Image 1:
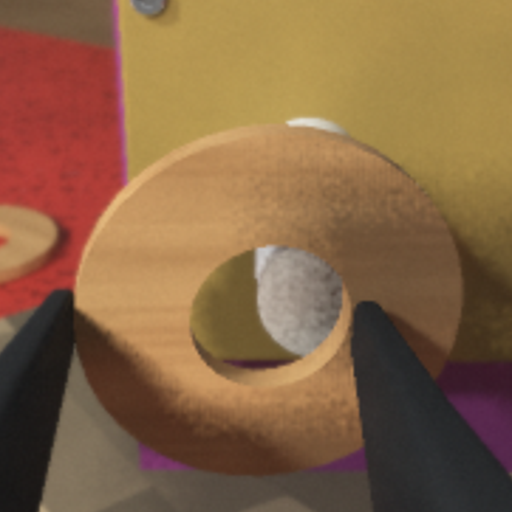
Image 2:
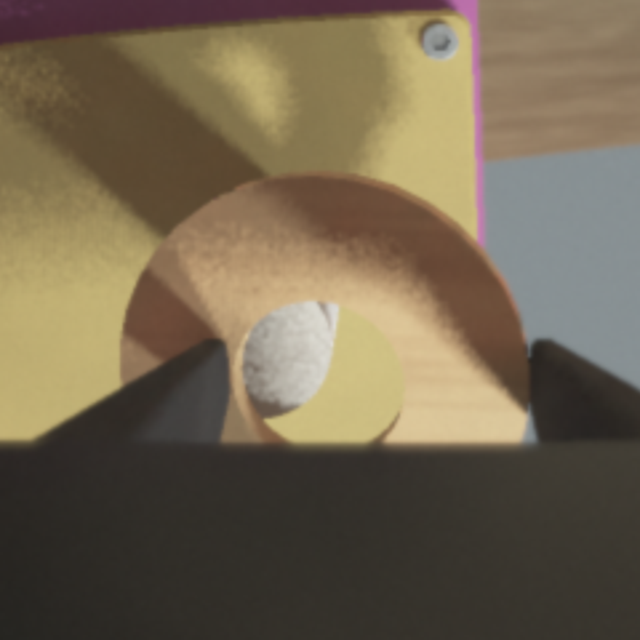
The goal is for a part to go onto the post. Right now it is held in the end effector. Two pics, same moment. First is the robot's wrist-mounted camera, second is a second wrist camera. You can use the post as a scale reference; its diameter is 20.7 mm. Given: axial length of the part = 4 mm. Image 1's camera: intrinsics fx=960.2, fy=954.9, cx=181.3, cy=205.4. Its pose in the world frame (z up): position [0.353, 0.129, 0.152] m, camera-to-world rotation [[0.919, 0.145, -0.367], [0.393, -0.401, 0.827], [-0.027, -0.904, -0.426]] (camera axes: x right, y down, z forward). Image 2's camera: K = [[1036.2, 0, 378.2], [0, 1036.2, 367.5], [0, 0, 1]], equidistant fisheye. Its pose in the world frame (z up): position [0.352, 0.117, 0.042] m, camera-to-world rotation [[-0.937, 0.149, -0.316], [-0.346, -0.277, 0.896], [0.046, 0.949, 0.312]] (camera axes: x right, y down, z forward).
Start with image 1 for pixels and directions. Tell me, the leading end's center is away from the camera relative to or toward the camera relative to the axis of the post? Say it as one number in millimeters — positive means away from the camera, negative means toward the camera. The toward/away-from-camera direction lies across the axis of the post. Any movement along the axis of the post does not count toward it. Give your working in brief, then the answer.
Image 1: leading end at (265, 302), post at (330, 300)
Image 2: leading end at (324, 373), post at (253, 346)
Let g be the gap along the axis, d the offset away from image 1's camera, and s the offset to the right in image 1
s ≈ -9.0 mm
In image 1 it looks -1.0 mm out along the axis: 0.52 g + 0.85 d + 0.05 s = -1.0
In image 2 it looks -0.2 mm out along the axis: 0.31 g - 0.8 d + 0.51 s = -0.2
Solving: g = 4.8 mm, d = -3.6 mm
So: -3.6

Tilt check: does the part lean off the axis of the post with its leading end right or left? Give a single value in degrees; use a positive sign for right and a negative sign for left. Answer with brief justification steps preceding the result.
Leading end at (265, 302)
10 mm back along its center line: (277, 340)
If it were straight, that would be at (267, 343)
The difference has a component of 10.3 px right
At about 7.85 px/mm, that's 10.3 / 7.85 = 1.3 mm
Its rear end leans asin(1.3 / 10) = 7° that way, so its leading end points left
So: -7
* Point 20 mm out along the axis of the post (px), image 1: (345, 383)
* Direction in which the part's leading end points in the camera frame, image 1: [-0.08, -0.39, 0.92]
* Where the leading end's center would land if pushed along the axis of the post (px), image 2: (325, 361)
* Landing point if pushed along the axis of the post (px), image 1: (264, 285)
